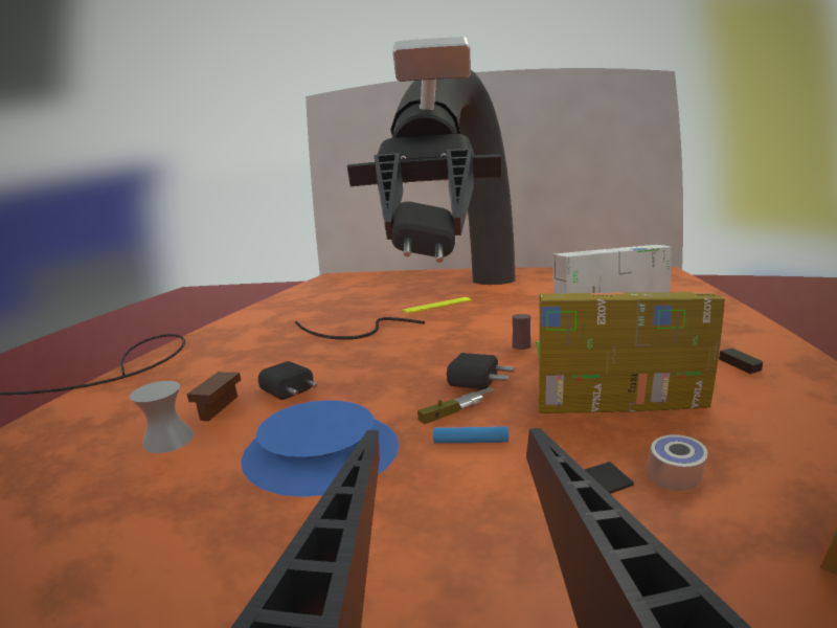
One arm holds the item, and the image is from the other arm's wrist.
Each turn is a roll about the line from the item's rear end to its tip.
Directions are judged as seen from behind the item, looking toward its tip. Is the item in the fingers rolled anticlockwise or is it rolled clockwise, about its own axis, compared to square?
Anticlockwise

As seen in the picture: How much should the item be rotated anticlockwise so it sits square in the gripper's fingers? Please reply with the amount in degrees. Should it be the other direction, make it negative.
17

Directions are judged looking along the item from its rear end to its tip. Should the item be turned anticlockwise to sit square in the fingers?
No
